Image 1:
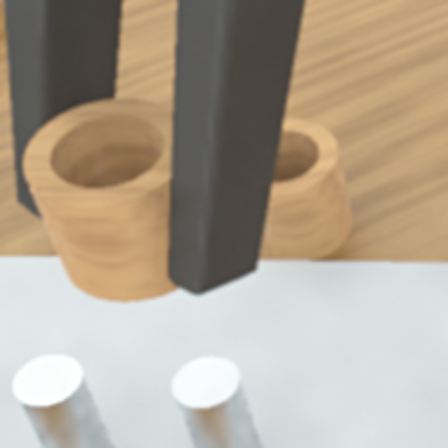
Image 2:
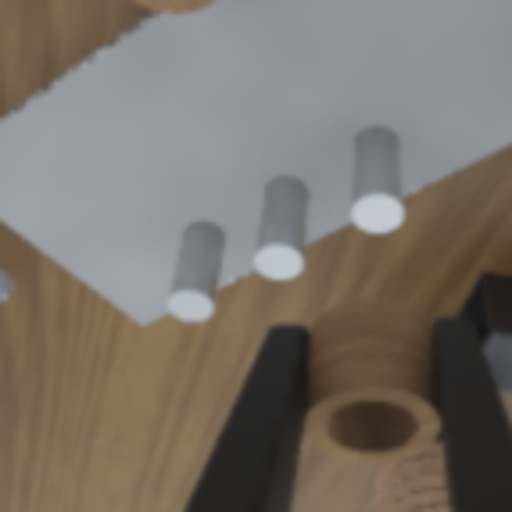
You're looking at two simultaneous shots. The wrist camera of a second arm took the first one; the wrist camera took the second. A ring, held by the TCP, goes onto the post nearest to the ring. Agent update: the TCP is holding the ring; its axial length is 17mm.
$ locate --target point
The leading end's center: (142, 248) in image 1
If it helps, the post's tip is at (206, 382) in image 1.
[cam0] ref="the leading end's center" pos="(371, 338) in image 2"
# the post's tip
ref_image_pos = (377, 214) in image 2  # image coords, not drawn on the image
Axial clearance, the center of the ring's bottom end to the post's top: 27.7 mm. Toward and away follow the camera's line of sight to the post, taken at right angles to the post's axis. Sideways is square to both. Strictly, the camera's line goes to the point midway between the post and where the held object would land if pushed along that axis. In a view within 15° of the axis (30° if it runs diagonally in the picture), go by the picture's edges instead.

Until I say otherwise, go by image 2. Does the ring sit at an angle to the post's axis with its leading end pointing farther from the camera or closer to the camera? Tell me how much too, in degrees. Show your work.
If it were straight, the ring would be seen about 51° from end-on
It's seen about 51° from end-on
Its rear end leans 51 - 51 = 0°
So: 0°
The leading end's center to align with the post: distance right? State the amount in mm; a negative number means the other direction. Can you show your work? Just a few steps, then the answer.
Leading end at (371, 338), post at (377, 214)
Gap along the axis ≈ 27.7 mm
Pushed straight on, it lands at (371, 220)
Its miss has a component of 6.6 px left
Scale that way ≈ 5.46 px/mm
Offset = 6.6 / 5.46 = 1.2 mm
So: 1.2
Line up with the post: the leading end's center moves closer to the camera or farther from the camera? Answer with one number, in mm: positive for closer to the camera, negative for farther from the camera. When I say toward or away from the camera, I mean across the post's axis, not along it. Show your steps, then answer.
Image 2: leading end at (371, 338), post at (377, 214)
Image 1: leading end at (142, 248), post at (206, 382)
Let g be the gap along the axis, d the offset away from image 2's camera, and s the offset to the right in image 2
s ≈ -1.2 mm
In image 2 it looks 19.8 mm out along the axis: 0.67 g + 0.74 d = 19.8
In image 1 it looks 18.9 mm out along the axis: 0.68 g - 0.38 d - 0.63 s = 18.9
Solving: g = 27.6 mm, d = 1.7 mm
So: 1.7
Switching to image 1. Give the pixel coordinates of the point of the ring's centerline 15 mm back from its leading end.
(111, 161)
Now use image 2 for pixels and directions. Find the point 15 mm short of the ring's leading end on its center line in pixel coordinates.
(372, 417)
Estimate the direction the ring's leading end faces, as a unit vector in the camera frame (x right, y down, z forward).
[-0.01, -0.70, 0.72]
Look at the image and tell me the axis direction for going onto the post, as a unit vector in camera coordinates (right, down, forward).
[-0.01, -0.70, 0.71]
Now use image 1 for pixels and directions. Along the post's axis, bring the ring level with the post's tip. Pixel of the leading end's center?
(191, 385)
